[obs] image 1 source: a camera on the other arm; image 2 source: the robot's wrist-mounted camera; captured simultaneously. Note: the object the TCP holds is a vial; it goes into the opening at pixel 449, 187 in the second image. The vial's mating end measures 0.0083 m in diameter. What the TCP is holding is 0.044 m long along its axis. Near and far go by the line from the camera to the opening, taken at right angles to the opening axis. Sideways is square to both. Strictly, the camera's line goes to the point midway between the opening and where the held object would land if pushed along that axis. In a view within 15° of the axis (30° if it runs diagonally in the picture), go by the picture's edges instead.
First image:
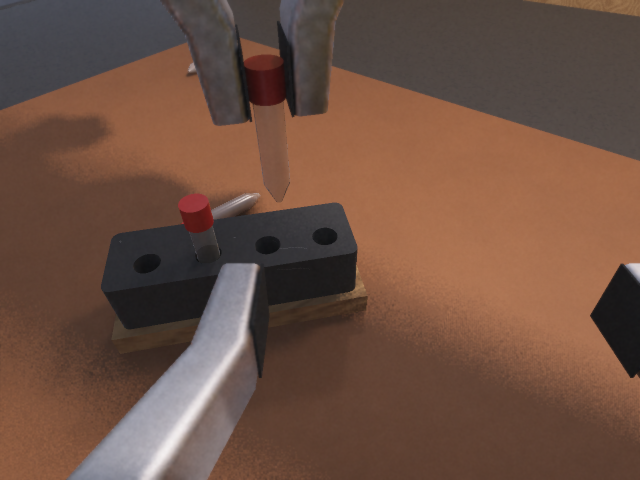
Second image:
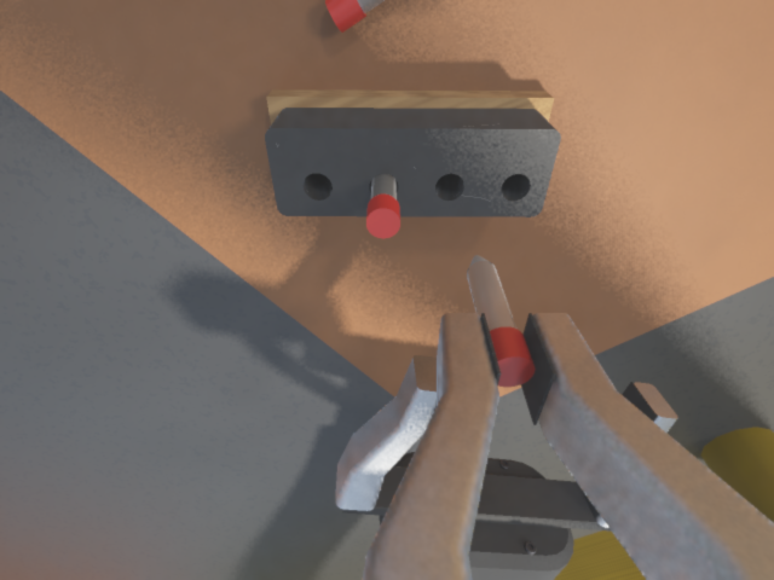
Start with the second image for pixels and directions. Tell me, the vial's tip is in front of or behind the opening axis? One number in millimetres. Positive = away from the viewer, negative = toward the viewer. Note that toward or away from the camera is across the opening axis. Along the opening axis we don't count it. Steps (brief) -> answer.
The second image: leading end at x=476, y=257, opening at x=449, y=187
The first image: leading end at x=279, y=200, opening at x=267, y=244
Let g be the gap along the axis, d the offset away from the second image's camera, and s the offset to the right in the second image
s ≈ 2.0 mm
In the second image it looks 22.1 mm out along the axis: 0.44 g + 0.9 d - 0.01 s = 22.1
In the first image it looks 13.5 mm out along the axis: 0.72 g - 0.65 d + 0.25 s = 13.5
Solving: g = 27.9 mm, d = 10.9 mm
Answer: 10.9
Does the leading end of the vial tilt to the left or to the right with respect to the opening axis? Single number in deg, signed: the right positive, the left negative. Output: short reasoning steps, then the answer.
Leading end at x=476, y=257
30 mm back along its center line: x=497, y=327
If it were straight, that would be at x=497, y=327
The difference has a component of 0.0 px to the right
At about 4.24 px/mm, that's 0.0 / 4.24 = 0.0 mm
Its back end leans asin(0.0 / 30) = 0° that way
Answer: 0
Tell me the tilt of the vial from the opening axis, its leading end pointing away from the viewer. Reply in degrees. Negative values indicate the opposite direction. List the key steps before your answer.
If it were straight, the vial would be seen about 36° from end-on
It's seen about 36° from end-on
Its back end leans 36 - 36 = 0°
Answer: 0
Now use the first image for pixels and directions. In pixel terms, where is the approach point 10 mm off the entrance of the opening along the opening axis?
x=264, y=225
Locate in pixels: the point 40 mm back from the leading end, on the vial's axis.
x=265, y=78
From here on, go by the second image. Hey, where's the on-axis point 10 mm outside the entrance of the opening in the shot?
x=453, y=201
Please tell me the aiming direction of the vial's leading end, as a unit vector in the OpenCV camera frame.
[0.00, -0.62, 0.78]
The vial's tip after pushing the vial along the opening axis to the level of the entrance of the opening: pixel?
x=463, y=212
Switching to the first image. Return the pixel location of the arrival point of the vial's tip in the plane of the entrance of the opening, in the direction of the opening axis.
x=285, y=260
